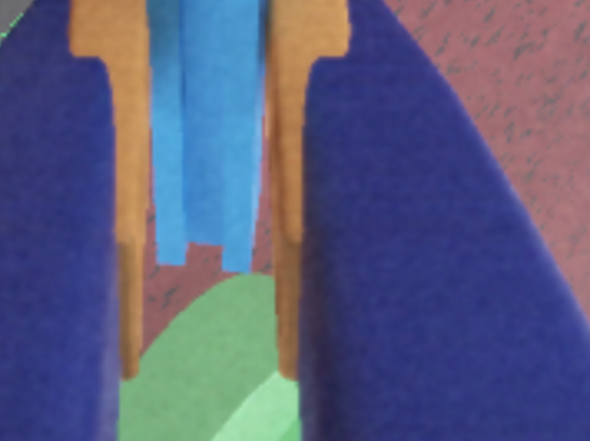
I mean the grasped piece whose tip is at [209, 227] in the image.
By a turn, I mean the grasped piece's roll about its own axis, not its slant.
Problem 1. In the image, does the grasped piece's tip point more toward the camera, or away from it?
Away
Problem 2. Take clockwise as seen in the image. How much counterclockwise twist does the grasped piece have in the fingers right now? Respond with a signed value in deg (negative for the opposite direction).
-7
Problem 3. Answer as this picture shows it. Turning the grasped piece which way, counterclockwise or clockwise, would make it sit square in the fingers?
Counterclockwise
